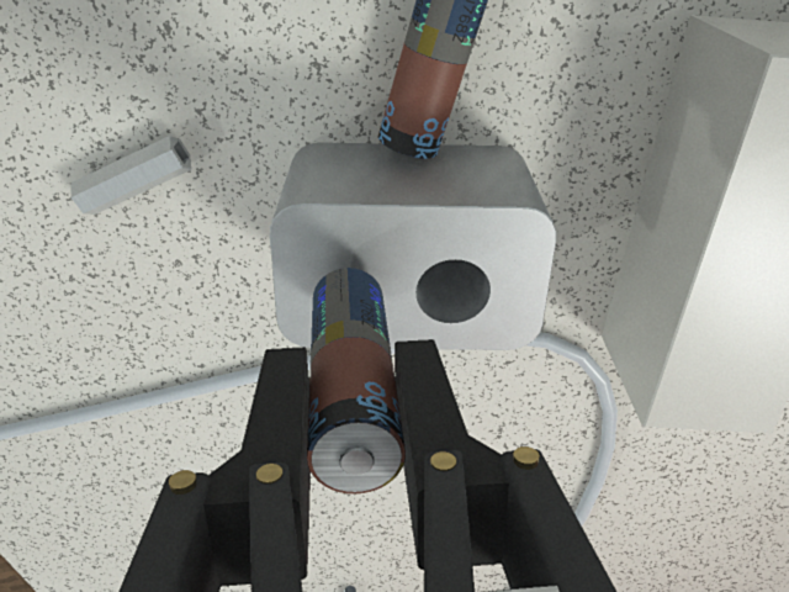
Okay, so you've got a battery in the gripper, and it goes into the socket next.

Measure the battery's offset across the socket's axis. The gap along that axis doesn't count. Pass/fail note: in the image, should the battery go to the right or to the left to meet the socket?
To the right
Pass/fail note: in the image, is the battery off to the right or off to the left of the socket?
Off to the left
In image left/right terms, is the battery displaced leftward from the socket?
Yes
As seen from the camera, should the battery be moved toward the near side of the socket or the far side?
far
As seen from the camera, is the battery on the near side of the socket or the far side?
near
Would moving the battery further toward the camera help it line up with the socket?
No
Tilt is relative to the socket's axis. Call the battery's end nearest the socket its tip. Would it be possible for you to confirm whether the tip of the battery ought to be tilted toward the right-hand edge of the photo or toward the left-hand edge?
It ought to be tilted toward the right-hand edge.
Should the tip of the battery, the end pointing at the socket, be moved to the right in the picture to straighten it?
Yes
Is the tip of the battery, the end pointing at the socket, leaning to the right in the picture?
No
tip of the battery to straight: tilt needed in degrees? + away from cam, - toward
-3°
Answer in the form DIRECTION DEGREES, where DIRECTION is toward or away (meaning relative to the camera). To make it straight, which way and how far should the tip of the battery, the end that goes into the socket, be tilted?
toward 3
